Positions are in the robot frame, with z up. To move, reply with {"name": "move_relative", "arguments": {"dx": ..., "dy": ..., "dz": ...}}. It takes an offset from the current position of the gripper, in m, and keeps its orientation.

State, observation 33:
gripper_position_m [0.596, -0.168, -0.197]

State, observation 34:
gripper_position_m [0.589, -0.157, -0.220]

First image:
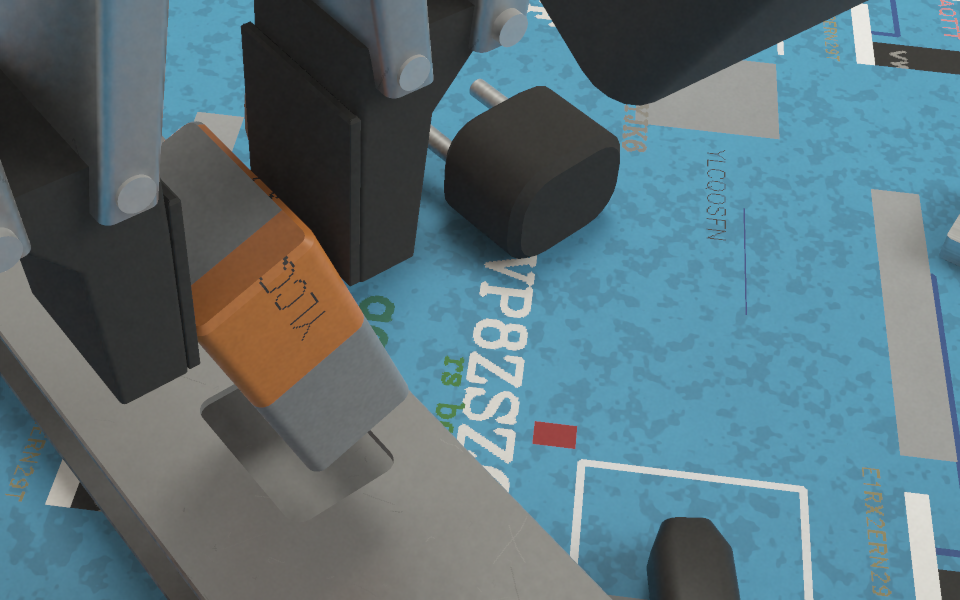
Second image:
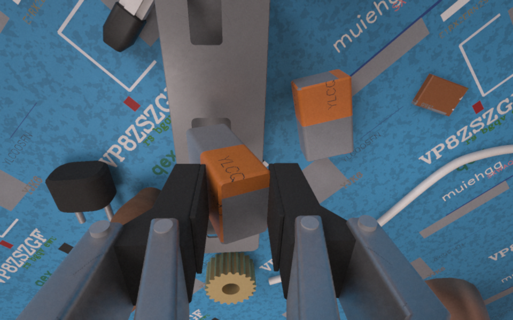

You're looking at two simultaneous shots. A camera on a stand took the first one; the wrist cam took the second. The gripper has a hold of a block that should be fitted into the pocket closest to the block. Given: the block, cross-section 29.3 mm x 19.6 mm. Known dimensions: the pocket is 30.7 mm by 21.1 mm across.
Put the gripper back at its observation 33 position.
{"name": "move_relative", "arguments": {"dx": 0.007, "dy": -0.011, "dz": 0.023}}

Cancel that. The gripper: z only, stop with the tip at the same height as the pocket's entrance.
{"name": "move_relative", "arguments": {"dx": 0.000, "dy": 0.000, "dz": -0.020}}

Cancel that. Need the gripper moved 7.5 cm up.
{"name": "move_relative", "arguments": {"dx": 0.000, "dy": 0.000, "dz": 0.075}}
